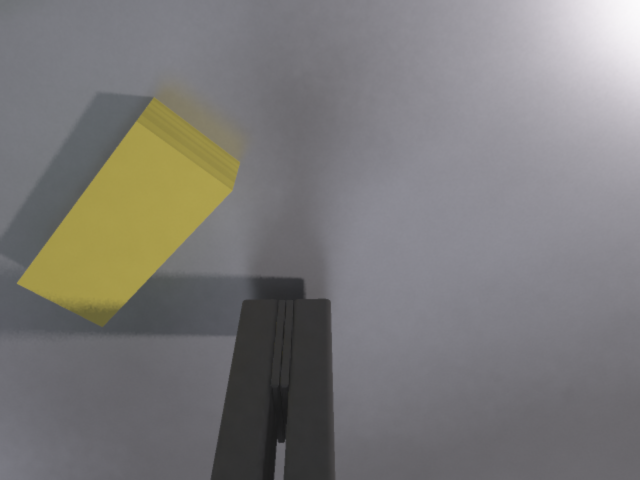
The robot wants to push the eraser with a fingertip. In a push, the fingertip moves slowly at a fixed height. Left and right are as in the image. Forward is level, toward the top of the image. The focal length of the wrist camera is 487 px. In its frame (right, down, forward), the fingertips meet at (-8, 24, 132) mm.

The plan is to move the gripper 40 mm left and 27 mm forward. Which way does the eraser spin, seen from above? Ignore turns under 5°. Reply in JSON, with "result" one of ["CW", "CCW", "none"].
{"result": "CW"}
